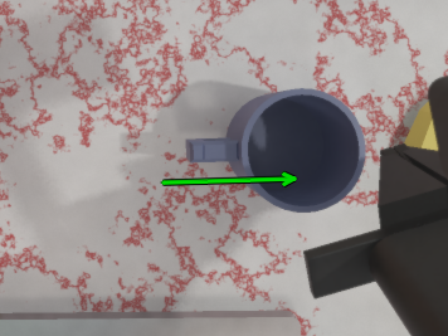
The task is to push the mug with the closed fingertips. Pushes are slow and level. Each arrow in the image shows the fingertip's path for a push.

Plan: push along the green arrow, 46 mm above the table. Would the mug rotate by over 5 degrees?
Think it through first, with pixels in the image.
The push goes from (163, 182) to (293, 178).
In the image, it goes mostly right.
The center of mass is at (276, 146). Projected to the push's height, it's at (280, 147).
The push's line passes below the center of mass.
Pushing right, below the center of mass, turns it counterclockwise.
Answer: Yes
